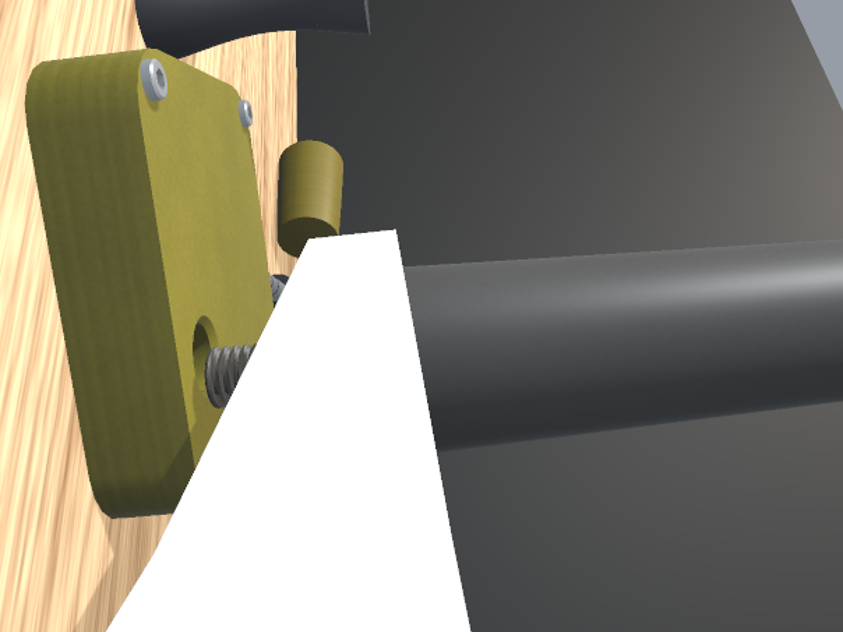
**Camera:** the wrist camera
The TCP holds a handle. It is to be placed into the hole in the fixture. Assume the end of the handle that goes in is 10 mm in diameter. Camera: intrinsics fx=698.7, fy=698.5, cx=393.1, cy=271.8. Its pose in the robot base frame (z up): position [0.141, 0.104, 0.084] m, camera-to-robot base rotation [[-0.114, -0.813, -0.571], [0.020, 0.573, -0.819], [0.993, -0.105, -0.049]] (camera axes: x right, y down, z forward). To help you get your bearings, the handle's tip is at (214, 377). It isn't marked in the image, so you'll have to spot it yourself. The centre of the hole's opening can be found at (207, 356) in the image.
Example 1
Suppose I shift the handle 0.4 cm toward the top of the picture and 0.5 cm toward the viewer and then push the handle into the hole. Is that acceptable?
No. That move goes the wrong way. Shift the handle 0.4 cm toward the top of the picture and 0.5 cm away from the viewer. Then push it straight in.
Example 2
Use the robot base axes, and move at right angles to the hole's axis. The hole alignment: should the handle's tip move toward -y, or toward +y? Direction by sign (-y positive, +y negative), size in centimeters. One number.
0.6
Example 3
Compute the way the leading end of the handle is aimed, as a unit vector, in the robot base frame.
[-0.01, -0.02, -1.00]
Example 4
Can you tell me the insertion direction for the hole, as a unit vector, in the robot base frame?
[0.00, 0.00, -1.00]
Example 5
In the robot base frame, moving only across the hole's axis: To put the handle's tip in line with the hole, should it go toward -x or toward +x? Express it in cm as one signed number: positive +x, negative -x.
-0.1
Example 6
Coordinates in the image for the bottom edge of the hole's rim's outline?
(209, 391)
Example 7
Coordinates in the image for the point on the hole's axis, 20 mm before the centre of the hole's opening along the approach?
(325, 344)
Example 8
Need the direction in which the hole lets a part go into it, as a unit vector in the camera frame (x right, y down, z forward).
[-0.99, 0.10, 0.05]
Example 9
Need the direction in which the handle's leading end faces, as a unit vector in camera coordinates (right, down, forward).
[-0.99, 0.10, 0.07]
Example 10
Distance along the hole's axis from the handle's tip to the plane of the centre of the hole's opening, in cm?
0.3 cm
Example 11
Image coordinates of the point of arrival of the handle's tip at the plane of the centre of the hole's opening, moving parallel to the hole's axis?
(198, 379)
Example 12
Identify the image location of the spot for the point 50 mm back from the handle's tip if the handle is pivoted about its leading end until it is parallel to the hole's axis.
(531, 346)
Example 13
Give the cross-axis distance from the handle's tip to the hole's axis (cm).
0.6 cm
